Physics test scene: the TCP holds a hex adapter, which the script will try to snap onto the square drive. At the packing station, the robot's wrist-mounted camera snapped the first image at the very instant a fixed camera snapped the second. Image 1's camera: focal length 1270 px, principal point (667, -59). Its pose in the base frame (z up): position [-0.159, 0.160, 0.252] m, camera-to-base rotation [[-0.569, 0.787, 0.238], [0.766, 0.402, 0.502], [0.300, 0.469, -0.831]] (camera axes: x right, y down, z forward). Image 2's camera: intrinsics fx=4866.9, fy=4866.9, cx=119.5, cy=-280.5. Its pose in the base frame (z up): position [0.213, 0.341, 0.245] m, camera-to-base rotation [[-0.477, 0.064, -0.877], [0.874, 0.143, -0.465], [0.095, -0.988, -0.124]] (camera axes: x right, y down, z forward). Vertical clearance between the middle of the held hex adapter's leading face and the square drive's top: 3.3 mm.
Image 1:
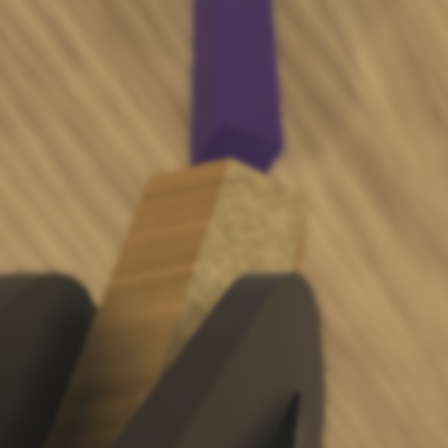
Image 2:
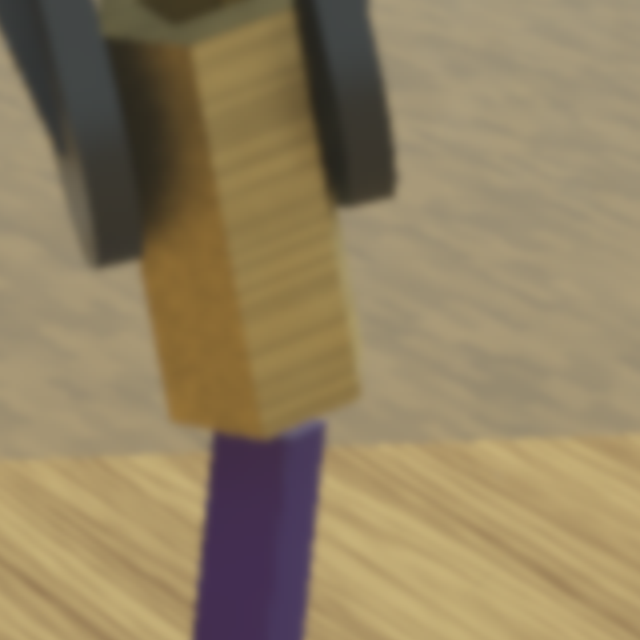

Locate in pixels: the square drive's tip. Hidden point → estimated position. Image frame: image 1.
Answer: (237, 160)
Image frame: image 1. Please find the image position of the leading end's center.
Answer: (230, 211)
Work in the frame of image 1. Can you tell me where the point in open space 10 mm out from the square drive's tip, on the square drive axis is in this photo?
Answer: (239, 233)
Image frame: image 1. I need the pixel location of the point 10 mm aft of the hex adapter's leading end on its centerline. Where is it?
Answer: (199, 309)
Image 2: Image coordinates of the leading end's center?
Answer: (267, 385)
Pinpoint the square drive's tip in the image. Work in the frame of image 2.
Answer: (270, 421)
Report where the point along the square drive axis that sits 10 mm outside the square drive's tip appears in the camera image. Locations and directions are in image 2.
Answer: (284, 284)
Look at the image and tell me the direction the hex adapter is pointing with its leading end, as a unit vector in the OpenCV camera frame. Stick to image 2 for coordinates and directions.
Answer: [0.17, 0.92, 0.36]
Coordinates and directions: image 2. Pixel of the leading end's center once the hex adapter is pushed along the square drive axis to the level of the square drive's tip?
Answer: (262, 431)
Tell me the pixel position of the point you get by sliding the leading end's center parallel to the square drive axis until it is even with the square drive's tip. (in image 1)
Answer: (230, 187)
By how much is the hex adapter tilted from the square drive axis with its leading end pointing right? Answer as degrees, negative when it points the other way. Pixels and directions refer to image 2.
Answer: 14
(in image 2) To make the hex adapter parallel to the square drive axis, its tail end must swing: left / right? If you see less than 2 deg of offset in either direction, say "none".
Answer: right
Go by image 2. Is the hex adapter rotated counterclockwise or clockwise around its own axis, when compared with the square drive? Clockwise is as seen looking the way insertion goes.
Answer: clockwise
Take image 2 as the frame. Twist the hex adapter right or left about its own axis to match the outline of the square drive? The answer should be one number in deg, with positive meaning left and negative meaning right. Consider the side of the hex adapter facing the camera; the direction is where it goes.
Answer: -35
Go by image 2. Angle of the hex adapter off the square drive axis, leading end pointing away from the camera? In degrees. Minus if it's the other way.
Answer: 15
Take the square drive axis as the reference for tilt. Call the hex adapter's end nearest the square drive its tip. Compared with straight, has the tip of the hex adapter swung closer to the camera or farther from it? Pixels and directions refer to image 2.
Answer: farther
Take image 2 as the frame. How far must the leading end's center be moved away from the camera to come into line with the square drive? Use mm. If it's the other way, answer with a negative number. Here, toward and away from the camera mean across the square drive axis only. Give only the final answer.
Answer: 3.0
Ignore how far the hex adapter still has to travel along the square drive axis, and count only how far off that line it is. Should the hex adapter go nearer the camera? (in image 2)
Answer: No
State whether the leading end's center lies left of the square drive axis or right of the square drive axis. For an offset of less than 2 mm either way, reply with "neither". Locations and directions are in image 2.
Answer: neither
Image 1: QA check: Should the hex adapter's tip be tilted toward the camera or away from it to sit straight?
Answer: The tip should be tilted 14° away from the camera.
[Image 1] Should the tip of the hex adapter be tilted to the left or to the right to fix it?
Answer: The tip should be tilted to the left.
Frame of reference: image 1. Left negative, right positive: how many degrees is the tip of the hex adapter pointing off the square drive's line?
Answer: 15°
